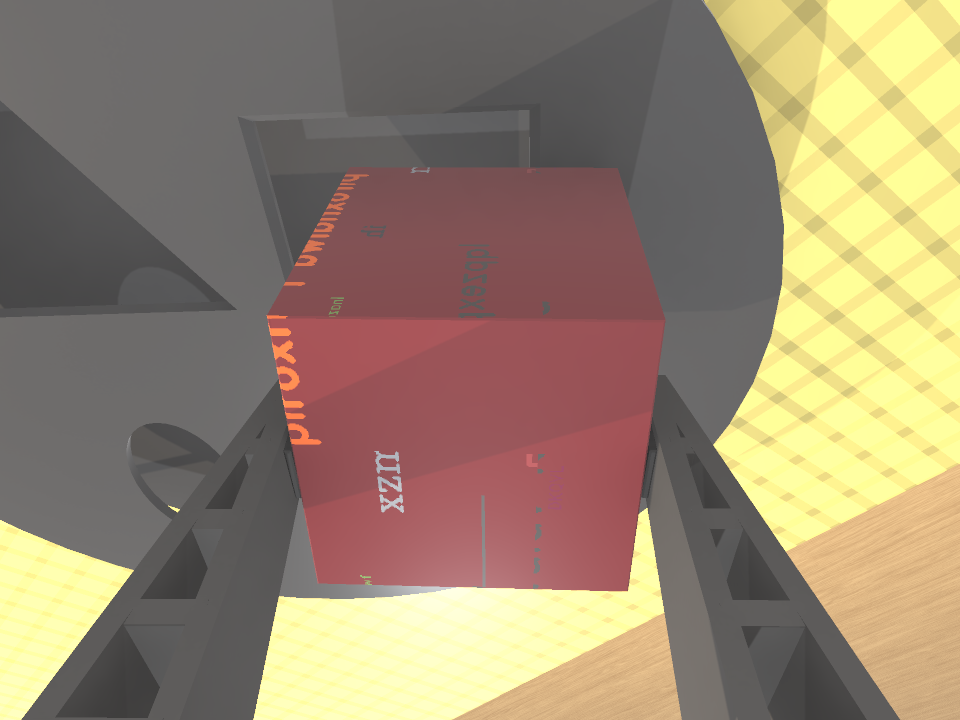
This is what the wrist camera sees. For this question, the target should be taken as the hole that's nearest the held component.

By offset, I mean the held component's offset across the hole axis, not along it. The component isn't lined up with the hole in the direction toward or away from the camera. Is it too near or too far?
Too far
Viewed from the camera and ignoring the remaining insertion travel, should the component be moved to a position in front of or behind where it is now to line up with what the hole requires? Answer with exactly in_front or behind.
in_front
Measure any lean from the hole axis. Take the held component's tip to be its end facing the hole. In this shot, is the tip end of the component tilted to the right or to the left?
It's tilted to the right.
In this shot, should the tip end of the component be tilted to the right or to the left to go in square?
It should be tilted to the left.
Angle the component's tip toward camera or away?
toward
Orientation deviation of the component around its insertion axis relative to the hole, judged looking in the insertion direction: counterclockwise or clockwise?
clockwise
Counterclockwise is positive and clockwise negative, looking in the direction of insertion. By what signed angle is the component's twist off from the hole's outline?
-2°
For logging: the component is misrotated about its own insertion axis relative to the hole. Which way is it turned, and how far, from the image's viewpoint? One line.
clockwise 2 degrees
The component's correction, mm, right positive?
-18 mm
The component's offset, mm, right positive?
18 mm
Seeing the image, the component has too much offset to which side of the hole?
The right
